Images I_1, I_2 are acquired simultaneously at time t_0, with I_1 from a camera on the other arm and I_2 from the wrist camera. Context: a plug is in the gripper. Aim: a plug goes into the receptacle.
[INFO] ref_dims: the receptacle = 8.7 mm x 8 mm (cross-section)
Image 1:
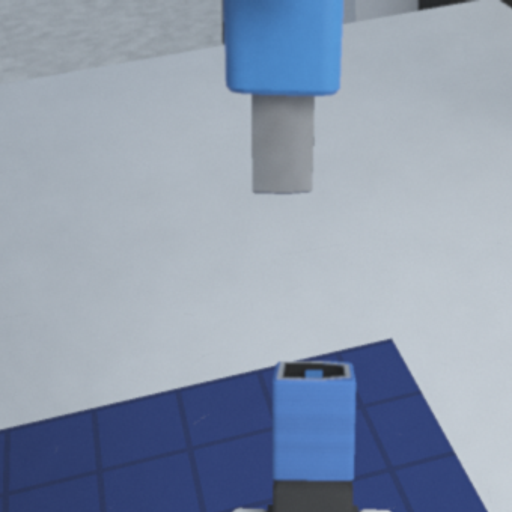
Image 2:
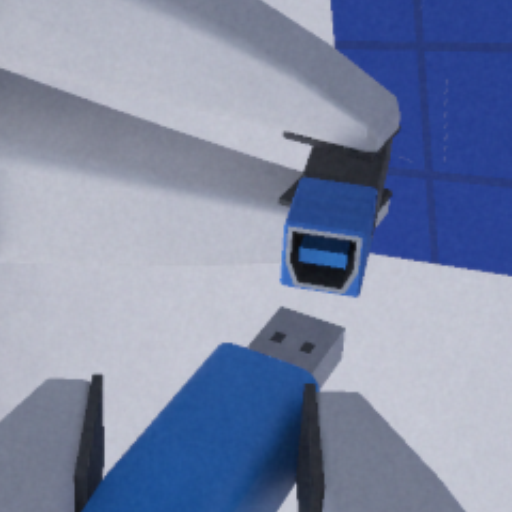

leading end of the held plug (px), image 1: (283, 185)
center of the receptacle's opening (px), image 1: (314, 370)
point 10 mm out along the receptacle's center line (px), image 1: (315, 294)
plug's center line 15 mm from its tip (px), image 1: (284, 59)
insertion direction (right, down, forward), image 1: [-0.01, 0.97, 0.23]
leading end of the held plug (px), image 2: (311, 341)
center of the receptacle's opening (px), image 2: (322, 261)
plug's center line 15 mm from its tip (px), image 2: (253, 417)
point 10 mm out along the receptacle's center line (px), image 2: (310, 302)
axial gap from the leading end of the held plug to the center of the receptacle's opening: 0.0235 m
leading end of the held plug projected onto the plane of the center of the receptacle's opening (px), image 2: (339, 237)
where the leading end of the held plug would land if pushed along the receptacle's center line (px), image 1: (283, 366)

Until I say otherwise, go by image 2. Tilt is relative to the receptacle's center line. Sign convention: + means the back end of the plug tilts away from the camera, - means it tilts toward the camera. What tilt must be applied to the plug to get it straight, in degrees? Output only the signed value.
-3

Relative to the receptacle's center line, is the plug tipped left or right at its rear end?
left

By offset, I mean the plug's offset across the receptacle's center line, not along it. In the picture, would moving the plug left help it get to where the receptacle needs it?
Yes

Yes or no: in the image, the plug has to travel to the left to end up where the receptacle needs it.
Yes

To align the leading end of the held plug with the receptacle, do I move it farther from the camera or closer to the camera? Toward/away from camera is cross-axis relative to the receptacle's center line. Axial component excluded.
farther

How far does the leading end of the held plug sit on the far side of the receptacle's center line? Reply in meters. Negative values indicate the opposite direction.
-0.0044

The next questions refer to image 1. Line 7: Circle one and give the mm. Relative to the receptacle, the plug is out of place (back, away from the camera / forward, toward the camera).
Back, away from the camera, 2.1 mm

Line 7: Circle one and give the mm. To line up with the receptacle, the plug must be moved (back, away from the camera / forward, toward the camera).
Forward, toward the camera, 2.1 mm

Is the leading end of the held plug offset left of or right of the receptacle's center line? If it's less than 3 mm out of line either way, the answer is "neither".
left

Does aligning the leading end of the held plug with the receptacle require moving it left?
no
